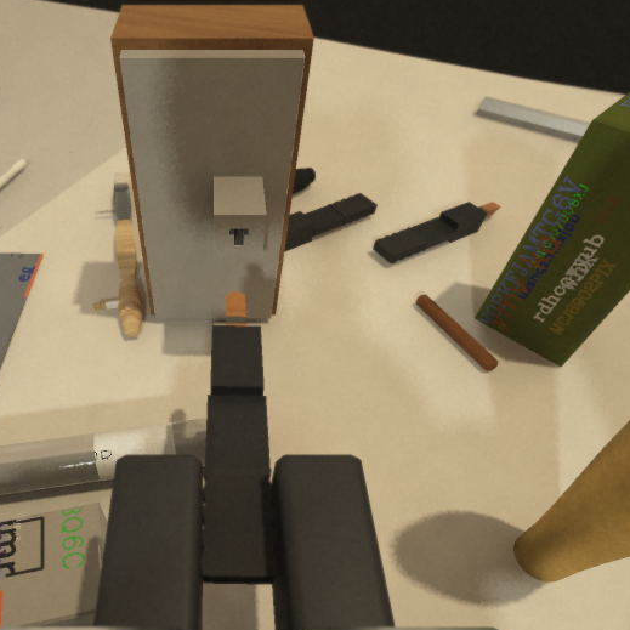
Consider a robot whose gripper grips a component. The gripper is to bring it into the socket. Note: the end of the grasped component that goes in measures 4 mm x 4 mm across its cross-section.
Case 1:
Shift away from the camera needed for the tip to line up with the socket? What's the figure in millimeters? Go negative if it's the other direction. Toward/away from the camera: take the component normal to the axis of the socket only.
0
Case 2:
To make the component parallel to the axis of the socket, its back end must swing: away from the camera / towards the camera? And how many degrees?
1.1° away
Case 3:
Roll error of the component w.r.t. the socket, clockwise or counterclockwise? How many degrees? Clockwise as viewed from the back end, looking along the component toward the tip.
0.0°
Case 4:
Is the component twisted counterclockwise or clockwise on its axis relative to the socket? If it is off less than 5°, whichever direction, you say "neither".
neither
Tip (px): (235, 295)
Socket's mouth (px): (239, 237)
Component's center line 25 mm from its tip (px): (236, 385)
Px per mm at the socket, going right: 4.2
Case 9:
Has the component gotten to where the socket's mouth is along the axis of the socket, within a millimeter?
No
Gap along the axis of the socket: 20 mm
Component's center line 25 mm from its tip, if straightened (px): (238, 386)
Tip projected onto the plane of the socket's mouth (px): (233, 237)
